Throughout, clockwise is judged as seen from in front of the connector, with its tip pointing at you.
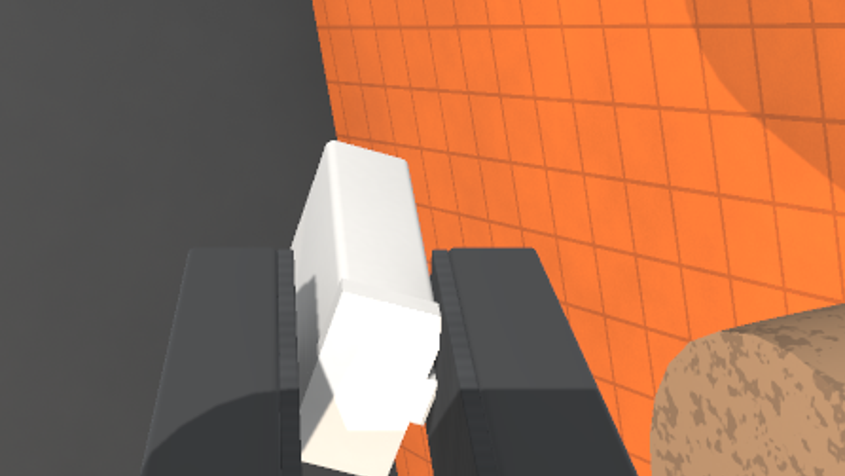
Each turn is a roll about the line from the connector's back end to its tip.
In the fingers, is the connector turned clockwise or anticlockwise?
anticlockwise
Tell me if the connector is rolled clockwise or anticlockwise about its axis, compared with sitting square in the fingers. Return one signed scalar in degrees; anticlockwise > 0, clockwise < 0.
16
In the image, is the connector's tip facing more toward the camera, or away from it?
away
